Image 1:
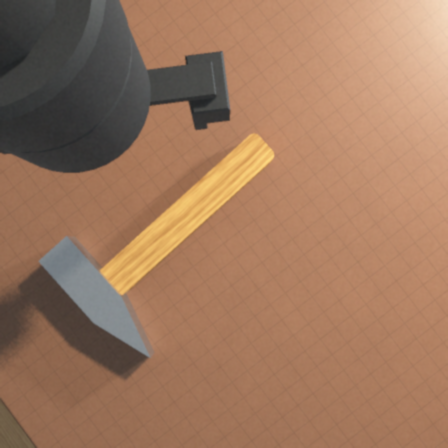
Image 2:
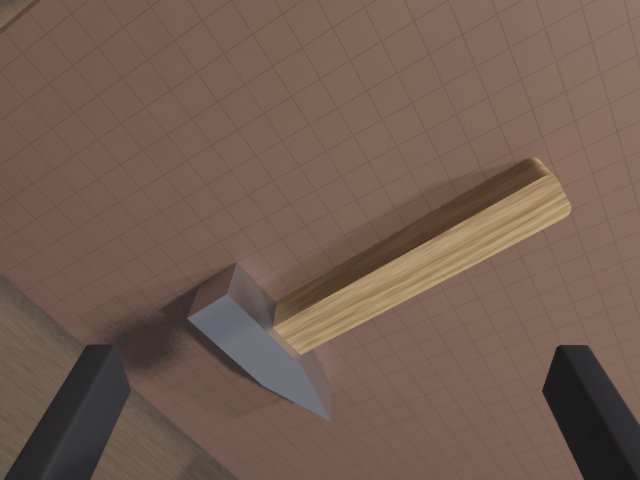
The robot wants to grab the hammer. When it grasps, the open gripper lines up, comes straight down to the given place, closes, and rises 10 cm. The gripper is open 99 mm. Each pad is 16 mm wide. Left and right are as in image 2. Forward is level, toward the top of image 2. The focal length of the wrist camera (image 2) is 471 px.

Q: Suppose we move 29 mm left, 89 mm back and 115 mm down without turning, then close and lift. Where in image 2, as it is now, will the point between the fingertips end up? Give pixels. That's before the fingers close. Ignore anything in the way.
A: (277, 324)

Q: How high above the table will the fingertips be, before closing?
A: 6 mm

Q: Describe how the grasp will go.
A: It's held firmly, and lifts cleanly.

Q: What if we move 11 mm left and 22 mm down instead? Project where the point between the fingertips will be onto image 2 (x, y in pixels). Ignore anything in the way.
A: (294, 308)

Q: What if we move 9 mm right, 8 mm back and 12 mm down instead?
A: (367, 357)

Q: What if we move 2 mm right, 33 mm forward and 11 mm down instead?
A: (347, 225)
